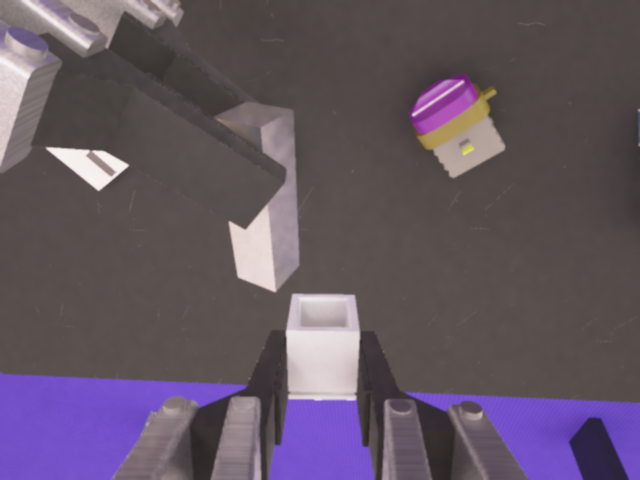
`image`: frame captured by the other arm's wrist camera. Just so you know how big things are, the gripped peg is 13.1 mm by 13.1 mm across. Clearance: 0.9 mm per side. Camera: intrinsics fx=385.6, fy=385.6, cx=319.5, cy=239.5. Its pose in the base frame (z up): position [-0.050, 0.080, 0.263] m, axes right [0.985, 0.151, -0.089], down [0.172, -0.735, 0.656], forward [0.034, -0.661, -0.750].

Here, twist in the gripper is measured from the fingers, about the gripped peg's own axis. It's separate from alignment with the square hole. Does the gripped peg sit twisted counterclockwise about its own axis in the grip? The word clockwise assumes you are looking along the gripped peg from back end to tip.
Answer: no
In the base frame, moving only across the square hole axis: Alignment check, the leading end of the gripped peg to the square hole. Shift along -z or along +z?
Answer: +z
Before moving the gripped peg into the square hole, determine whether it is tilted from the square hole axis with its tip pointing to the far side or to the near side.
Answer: far side
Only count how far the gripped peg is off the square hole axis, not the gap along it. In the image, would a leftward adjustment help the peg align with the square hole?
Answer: No
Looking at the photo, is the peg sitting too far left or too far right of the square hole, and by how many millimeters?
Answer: Too far left, 16.0 mm
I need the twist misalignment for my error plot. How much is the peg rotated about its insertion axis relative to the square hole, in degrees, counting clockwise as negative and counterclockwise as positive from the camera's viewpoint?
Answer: -27.2°
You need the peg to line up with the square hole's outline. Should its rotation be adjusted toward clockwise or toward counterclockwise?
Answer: It should be adjusted toward counterclockwise.
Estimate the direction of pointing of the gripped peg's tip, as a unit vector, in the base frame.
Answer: [0.16, -0.98, 0.08]
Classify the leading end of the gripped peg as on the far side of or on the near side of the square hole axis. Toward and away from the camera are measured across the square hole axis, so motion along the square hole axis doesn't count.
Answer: far side
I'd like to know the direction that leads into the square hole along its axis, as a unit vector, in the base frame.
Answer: [0.17, -0.93, 0.33]
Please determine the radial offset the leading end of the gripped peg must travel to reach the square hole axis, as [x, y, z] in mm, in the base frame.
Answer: [16.0, 3.4, 1.4]
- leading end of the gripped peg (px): x=269, y=271
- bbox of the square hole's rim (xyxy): [296, 298, 349, 325]
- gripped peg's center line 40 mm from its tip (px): x=256, y=143
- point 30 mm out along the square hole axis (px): x=324, y=216
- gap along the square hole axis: 11.9 mm
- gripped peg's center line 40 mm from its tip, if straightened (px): x=262, y=132
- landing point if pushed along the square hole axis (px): x=270, y=305
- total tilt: 14.8°
